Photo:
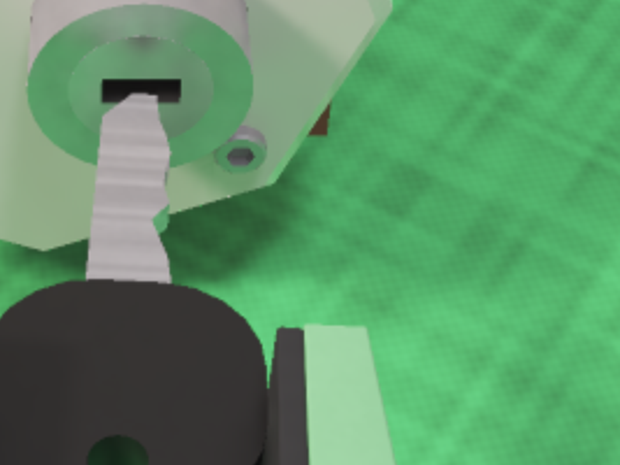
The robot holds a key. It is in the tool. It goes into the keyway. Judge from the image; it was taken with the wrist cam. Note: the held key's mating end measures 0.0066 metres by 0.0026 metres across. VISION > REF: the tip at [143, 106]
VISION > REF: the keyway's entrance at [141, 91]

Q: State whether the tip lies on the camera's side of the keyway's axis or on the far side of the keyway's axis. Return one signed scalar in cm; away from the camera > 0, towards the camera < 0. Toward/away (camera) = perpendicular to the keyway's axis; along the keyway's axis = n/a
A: -0.23

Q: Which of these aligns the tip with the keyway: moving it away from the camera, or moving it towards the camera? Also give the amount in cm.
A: 0.23 cm away

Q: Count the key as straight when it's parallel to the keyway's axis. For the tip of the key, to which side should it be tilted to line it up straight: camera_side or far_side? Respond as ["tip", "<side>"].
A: ["tip", "camera_side"]

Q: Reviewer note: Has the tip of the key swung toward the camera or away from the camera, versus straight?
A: The tip has swung 1.9° away from the camera.

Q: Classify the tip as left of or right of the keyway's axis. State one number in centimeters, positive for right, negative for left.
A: 0.02

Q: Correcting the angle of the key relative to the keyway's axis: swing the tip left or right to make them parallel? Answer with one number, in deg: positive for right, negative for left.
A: -3.6

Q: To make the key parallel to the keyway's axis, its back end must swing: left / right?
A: right
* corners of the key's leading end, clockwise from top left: [132, 93], [156, 95], [154, 118], [131, 117]
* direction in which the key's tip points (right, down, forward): [-0.04, -0.59, 0.81]
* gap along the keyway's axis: 0.44 cm
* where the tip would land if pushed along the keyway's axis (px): [142, 71]
